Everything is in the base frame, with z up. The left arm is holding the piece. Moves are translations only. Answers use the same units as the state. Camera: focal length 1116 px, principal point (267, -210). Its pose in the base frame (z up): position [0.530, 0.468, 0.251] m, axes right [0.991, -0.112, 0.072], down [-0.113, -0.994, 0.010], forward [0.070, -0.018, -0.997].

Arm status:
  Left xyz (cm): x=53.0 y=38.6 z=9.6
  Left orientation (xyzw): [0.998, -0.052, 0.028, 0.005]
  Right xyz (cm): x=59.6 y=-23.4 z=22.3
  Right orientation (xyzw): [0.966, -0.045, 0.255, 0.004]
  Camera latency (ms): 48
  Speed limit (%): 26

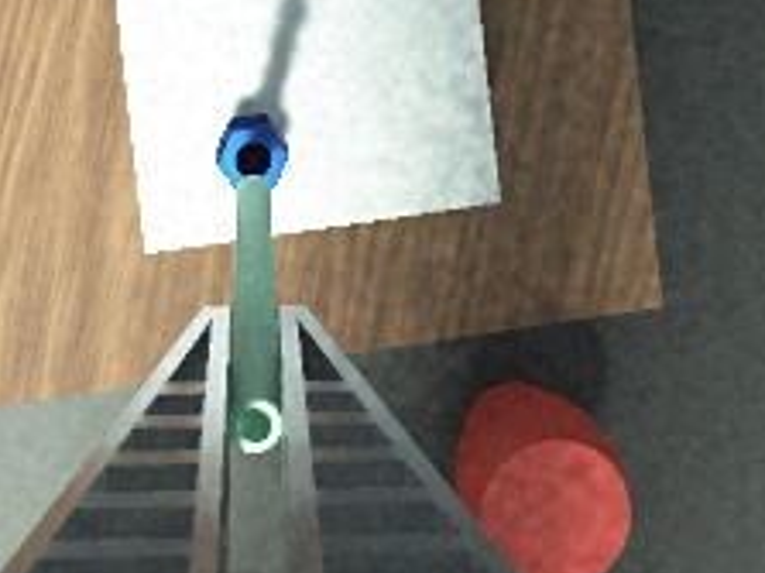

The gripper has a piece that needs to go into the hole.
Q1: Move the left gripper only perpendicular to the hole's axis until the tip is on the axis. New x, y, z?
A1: x=53.1 y=38.9 z=9.6
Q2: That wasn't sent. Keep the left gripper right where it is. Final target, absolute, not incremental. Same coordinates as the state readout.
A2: x=53.0 y=38.6 z=9.6
